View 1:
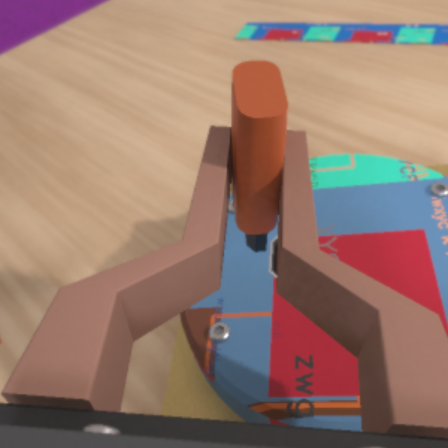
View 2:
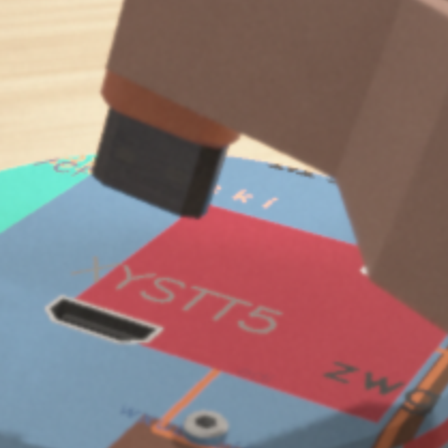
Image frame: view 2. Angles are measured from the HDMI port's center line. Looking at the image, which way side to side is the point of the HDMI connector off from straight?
Left

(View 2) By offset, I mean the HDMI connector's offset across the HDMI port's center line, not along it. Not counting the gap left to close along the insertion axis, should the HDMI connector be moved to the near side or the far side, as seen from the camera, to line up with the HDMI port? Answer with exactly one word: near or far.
far

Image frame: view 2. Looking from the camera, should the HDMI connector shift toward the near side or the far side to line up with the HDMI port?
Far side

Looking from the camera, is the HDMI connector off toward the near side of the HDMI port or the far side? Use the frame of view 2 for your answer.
Near side

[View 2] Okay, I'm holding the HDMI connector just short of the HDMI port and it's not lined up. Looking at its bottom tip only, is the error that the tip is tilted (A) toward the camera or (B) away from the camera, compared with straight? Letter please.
A

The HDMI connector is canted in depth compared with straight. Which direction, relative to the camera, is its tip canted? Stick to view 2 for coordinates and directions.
Toward the camera

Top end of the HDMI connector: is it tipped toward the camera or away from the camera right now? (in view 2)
away

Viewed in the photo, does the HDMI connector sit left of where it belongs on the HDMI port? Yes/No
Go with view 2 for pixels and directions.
No

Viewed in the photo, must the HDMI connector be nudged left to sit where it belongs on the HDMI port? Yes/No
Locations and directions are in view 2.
Yes
